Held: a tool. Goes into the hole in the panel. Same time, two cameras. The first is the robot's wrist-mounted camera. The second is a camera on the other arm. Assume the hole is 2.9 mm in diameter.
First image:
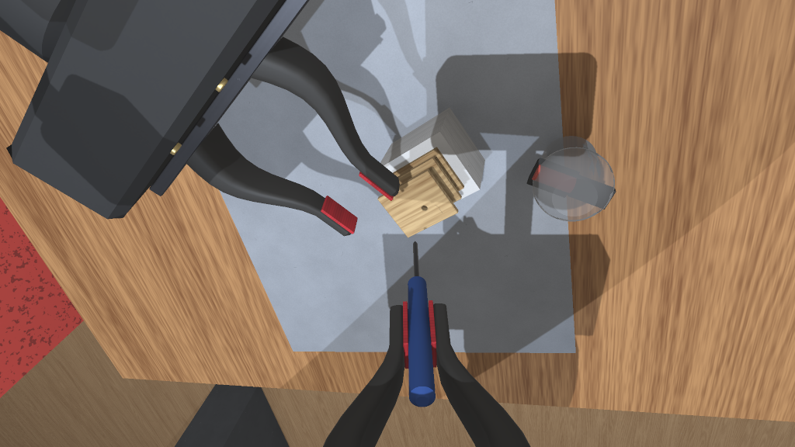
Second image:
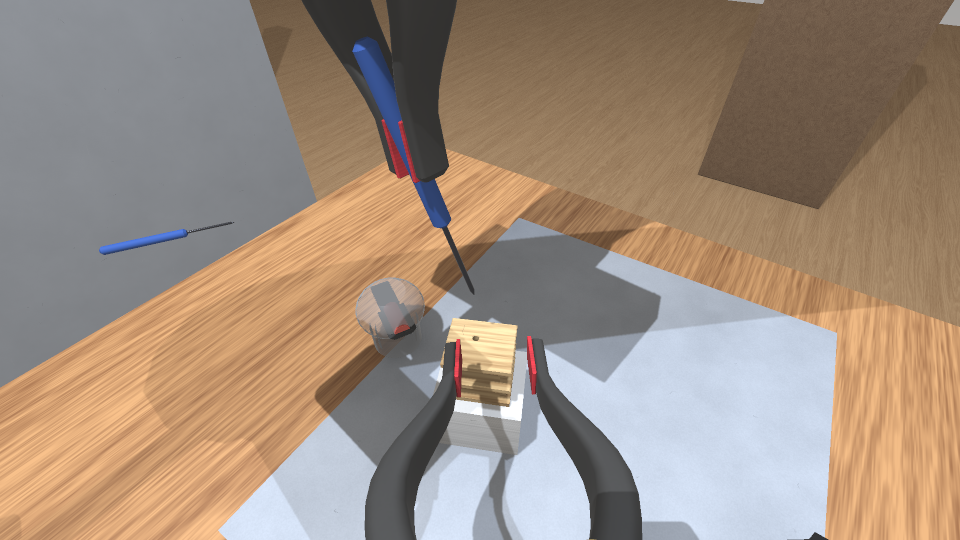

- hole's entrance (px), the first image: (424, 208)
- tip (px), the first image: (415, 241)
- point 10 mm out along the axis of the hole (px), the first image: (420, 219)
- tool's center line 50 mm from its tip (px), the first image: (417, 302)
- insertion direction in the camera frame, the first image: [0.21, -0.53, 0.82]
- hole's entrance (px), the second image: (475, 337)
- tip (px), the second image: (474, 294)
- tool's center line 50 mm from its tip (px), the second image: (428, 191)
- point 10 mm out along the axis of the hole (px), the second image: (475, 323)
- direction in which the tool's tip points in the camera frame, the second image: [0.29, 0.71, 0.64]
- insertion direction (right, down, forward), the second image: [0.02, 0.72, 0.69]
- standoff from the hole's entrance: 26.8 mm
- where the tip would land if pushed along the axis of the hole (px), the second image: (475, 336)
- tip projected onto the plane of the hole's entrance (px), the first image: (425, 209)
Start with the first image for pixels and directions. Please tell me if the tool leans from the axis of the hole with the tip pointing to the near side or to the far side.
far side
